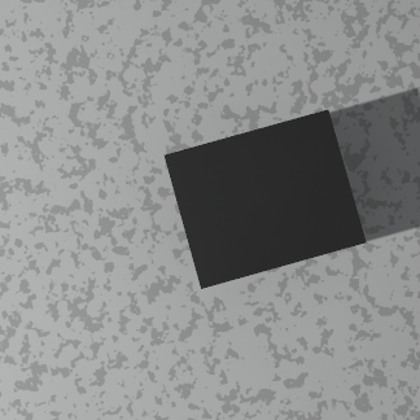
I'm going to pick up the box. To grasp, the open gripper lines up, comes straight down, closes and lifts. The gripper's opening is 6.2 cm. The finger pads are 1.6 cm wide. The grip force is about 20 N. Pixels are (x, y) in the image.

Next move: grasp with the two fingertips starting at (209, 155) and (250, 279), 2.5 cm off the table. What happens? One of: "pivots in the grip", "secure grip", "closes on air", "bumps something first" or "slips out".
bumps something first
